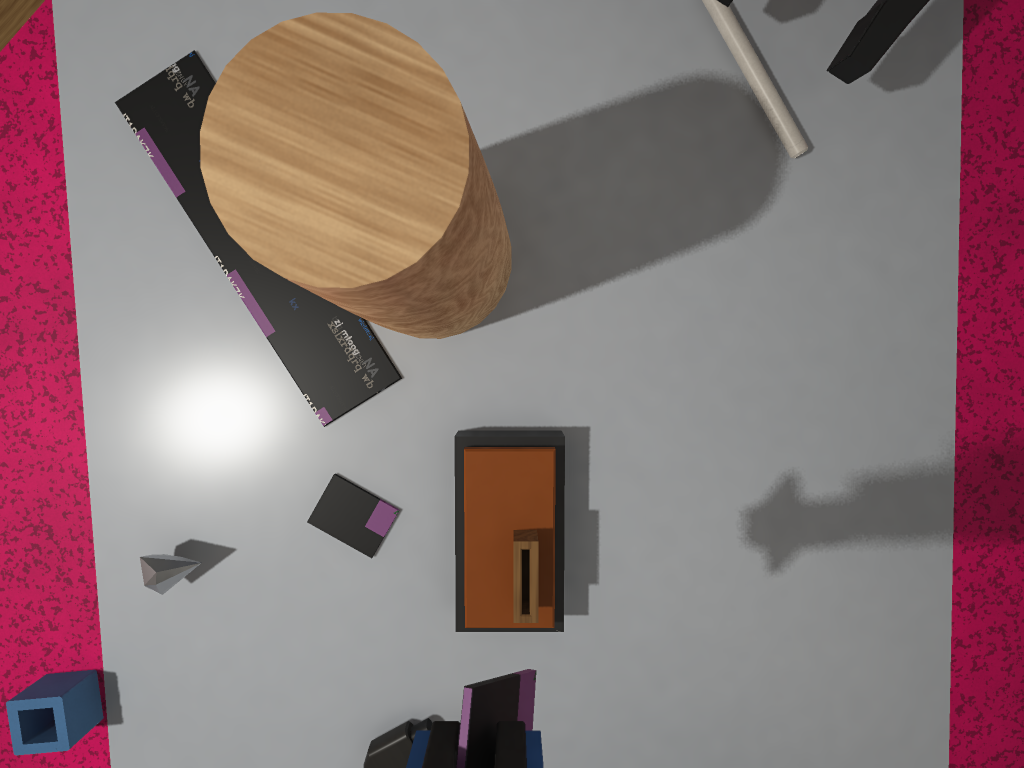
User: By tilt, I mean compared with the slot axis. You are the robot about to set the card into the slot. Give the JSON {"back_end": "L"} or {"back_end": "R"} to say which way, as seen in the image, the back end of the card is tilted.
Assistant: {"back_end": "L"}

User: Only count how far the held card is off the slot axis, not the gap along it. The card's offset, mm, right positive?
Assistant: -1 mm

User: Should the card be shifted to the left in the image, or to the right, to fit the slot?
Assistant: It should be shifted to the right.

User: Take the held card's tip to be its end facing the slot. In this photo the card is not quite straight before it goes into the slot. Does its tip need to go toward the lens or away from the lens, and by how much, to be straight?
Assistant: Toward the lens, 25.0°

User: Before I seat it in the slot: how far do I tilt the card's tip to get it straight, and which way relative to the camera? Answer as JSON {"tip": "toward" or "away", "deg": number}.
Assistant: {"tip": "toward", "deg": 25.0}

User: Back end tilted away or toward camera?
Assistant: toward
